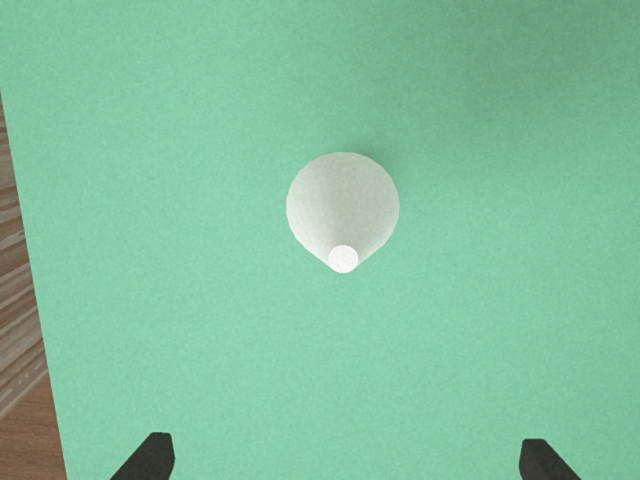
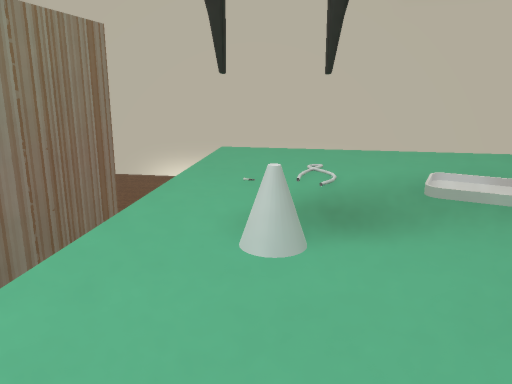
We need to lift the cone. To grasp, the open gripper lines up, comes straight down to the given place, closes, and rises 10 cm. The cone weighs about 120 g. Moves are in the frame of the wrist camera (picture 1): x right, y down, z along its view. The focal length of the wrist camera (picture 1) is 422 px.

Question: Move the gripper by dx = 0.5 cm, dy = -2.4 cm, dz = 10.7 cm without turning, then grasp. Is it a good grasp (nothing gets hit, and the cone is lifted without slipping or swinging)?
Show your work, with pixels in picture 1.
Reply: Open fingertips: (254, 298) and (428, 298)
Their height above the table: 5.9 cm
Way in: clear.
Between the pads: nothing. They close 1.1 cm to the side of it.
Answer: No

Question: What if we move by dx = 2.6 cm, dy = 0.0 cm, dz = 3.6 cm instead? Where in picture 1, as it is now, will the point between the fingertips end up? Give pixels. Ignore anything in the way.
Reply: (412, 398)

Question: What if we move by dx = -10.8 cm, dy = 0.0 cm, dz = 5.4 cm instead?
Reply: (54, 380)

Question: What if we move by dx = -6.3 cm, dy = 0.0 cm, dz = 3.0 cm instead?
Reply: (146, 404)

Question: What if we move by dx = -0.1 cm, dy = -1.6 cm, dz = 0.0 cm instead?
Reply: (338, 389)
